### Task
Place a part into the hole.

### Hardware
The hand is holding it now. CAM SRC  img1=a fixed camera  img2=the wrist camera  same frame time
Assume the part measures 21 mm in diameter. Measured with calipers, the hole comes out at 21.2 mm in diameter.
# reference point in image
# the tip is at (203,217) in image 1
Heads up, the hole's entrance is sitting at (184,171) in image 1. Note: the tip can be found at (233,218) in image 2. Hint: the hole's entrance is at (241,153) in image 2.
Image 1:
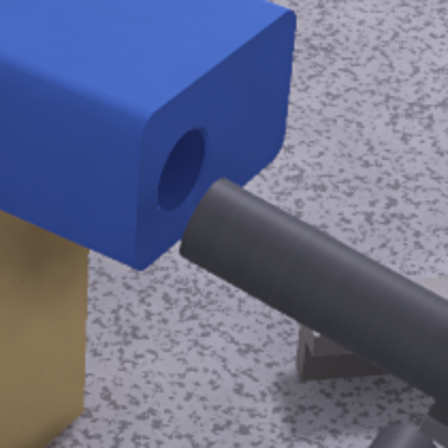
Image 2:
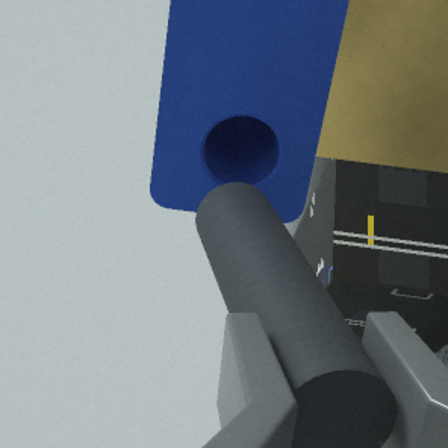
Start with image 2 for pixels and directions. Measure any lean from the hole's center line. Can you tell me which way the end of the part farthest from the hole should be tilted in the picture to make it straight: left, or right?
Left
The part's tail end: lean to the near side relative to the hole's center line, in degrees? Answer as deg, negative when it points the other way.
2
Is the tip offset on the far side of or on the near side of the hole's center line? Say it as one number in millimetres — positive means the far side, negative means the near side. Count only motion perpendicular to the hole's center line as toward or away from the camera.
13.2
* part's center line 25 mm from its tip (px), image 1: (295,268)
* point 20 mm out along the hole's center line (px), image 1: (255,201)
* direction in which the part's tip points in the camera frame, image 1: [-0.84, -0.47, 0.25]
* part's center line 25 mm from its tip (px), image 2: (254,259)
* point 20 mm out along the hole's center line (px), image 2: (242,182)
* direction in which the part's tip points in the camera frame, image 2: [-0.08, -0.40, 0.91]
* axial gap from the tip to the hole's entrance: 14.1 mm
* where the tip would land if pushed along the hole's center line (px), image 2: (233,196)
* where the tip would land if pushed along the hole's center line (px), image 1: (153,196)
